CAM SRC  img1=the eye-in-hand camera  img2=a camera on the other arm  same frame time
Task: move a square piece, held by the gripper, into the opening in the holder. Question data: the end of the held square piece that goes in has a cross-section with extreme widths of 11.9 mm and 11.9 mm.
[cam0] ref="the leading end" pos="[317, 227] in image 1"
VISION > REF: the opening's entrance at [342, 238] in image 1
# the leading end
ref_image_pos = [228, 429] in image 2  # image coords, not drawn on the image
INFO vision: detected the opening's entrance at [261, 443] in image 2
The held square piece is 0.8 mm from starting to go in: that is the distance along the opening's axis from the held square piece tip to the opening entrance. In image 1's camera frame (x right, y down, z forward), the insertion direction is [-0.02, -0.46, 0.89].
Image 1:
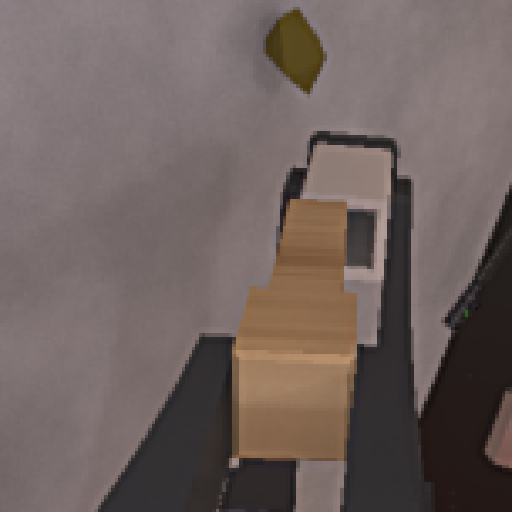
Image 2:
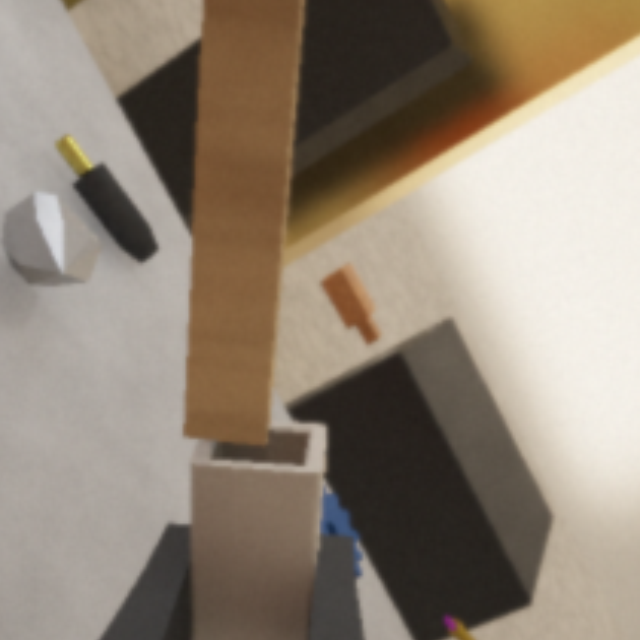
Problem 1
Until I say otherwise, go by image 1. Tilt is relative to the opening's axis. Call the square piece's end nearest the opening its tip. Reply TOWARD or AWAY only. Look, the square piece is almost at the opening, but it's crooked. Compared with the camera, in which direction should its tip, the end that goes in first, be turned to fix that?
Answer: TOWARD
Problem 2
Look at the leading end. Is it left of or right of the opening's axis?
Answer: Left
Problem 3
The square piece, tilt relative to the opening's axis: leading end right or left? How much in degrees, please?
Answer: Left, 1°
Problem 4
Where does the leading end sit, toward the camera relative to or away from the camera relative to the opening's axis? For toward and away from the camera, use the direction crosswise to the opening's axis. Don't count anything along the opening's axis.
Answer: Toward
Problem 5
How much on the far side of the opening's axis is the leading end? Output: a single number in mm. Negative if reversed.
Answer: -1.8
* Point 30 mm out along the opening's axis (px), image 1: [333, 297]
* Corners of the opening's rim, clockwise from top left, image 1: [312, 205], [376, 211], [371, 270], [309, 264]
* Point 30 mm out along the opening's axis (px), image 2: [268, 239]
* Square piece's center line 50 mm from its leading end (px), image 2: [251, 68]
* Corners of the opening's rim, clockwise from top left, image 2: [222, 423], [309, 429], [304, 464], [210, 457]
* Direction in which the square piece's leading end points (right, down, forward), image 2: [-0.12, 0.92, 0.38]
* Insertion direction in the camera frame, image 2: [-0.08, 0.89, 0.45]
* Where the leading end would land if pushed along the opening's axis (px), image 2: [228, 434]
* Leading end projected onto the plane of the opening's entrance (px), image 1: [318, 225]
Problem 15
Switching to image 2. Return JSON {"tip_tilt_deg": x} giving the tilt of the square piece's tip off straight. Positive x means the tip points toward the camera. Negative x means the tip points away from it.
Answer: {"tip_tilt_deg": 4}
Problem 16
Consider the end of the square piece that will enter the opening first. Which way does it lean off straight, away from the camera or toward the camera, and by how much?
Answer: Toward the camera, 4°
